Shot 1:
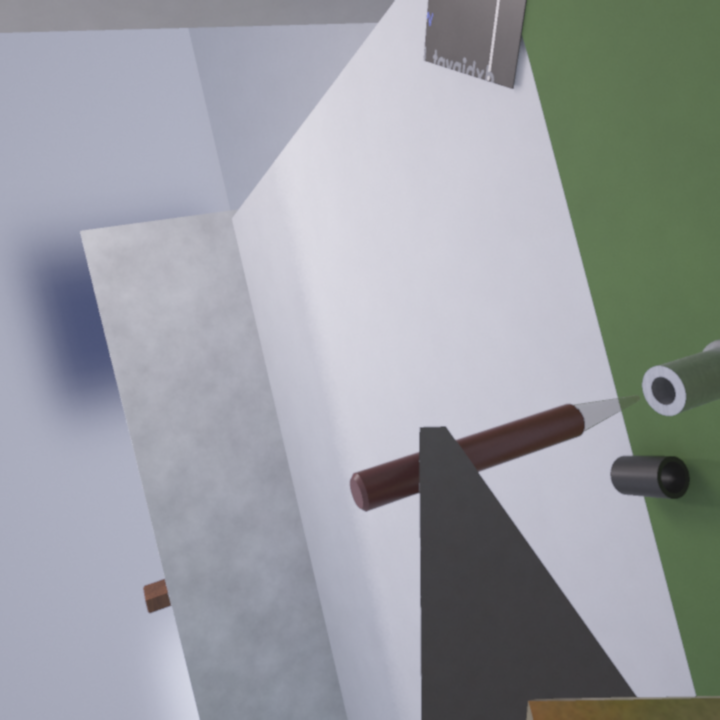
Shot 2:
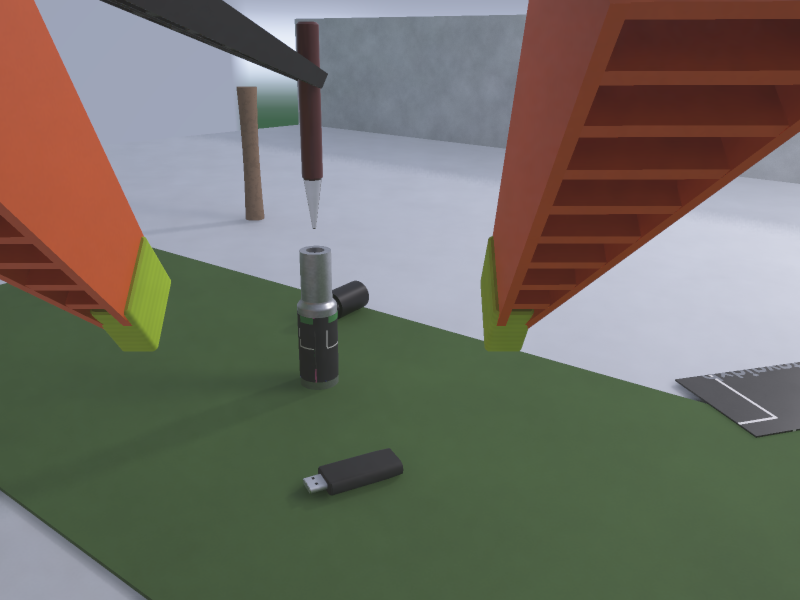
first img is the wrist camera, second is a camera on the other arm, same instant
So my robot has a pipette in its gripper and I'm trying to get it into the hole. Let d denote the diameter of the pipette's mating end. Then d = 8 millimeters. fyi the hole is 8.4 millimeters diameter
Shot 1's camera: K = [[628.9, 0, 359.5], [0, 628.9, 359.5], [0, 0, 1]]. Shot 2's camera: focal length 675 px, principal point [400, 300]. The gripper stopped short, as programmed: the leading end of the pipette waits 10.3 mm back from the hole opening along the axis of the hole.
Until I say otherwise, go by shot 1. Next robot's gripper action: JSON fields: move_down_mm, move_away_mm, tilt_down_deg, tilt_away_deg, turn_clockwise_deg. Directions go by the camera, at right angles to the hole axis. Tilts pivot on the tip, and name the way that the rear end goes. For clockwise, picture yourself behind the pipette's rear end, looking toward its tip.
{"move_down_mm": 0.4, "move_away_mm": 0.8, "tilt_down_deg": 0, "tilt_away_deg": -1, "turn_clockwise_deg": 0}
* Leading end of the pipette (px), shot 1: [637, 398]
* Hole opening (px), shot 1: [663, 390]
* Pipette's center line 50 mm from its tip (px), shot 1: [487, 448]
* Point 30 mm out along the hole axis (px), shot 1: [581, 417]
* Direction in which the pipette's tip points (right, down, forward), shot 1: [0.90, -0.23, 0.36]
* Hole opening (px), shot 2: [315, 250]
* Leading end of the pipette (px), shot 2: [314, 228]
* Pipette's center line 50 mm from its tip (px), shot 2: [310, 113]
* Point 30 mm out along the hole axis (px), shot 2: [313, 184]
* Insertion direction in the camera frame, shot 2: [-0.01, 0.93, 0.35]
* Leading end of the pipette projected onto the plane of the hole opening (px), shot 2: [315, 250]
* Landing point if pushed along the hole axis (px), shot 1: [664, 389]
